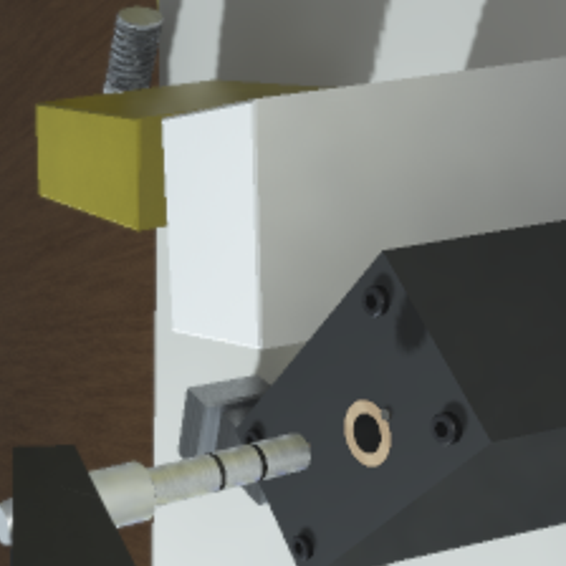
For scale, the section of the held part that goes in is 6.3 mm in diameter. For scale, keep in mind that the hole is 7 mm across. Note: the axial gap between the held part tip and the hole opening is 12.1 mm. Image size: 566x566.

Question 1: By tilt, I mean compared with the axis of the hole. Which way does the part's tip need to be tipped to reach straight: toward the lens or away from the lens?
Toward the lens, by 3°.

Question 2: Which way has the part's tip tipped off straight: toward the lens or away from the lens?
Away from the lens, by 3°.

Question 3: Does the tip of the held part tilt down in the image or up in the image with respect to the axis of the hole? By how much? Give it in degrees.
2 degrees up

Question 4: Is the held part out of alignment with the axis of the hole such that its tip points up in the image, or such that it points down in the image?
up
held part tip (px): (302, 450)
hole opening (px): (367, 433)
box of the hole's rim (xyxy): [353, 412, 381, 453]
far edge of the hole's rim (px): (353, 436)
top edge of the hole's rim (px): (362, 413)
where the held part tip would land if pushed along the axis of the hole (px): (367, 437)
